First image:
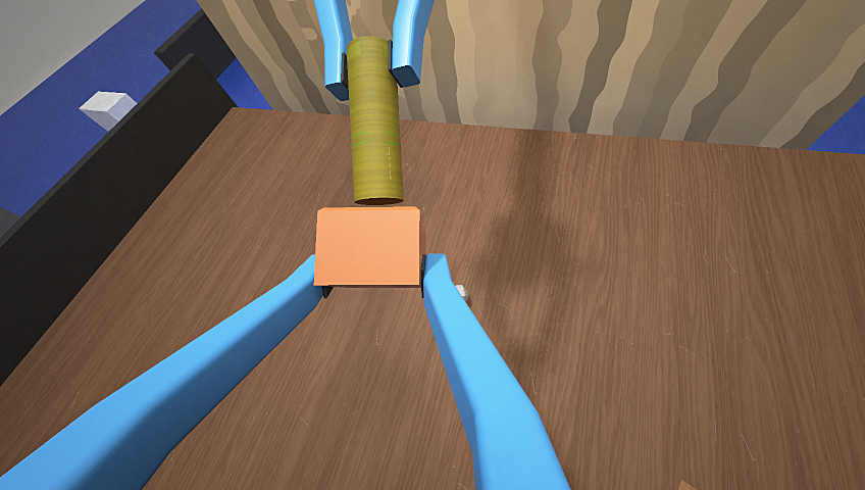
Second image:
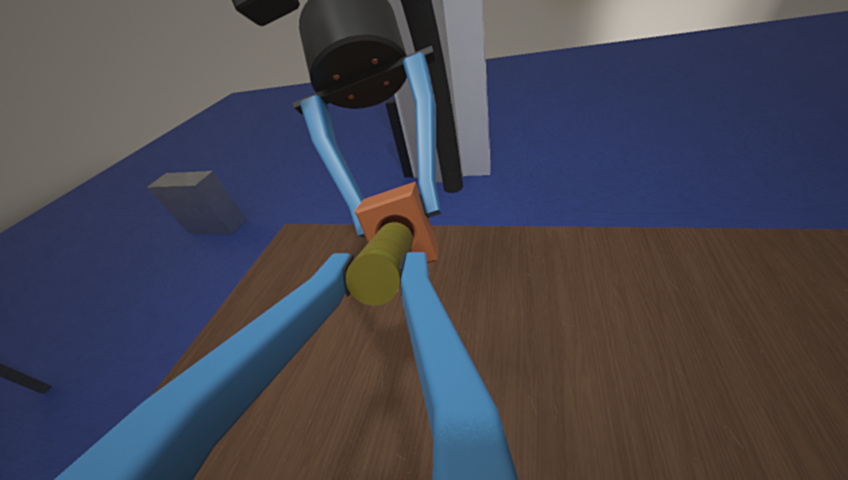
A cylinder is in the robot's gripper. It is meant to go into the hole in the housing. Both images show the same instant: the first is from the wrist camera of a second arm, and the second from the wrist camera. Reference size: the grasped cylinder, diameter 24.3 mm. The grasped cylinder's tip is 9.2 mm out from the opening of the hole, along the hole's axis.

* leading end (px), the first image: x=379, y=201
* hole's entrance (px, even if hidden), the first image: x=379, y=219
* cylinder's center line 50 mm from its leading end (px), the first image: x=374, y=101
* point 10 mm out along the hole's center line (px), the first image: x=379, y=199
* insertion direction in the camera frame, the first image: [0.00, 0.99, -0.15]
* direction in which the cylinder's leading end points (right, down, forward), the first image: [0.05, 1.00, -0.01]
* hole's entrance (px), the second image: x=396, y=234
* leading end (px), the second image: x=394, y=240
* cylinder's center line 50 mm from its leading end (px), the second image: x=382, y=263
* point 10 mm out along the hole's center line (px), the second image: x=394, y=240
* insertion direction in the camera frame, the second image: [0.04, -0.38, 0.93]
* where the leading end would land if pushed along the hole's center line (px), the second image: x=396, y=235
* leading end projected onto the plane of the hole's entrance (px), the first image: x=378, y=219

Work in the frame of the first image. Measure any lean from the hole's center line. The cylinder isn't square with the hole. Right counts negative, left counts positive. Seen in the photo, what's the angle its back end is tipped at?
4°

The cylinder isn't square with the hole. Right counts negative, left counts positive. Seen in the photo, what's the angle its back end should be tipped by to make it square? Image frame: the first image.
-4°

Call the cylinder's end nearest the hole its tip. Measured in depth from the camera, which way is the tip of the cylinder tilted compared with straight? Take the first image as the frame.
Away from the camera

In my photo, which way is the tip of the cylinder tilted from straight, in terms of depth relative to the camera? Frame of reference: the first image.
Away from the camera

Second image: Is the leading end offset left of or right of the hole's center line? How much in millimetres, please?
0 mm

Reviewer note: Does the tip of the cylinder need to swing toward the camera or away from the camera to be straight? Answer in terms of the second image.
The tip needs to swing 8° toward the camera.

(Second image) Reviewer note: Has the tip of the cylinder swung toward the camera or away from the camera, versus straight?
The tip has swung 8° away from the camera.
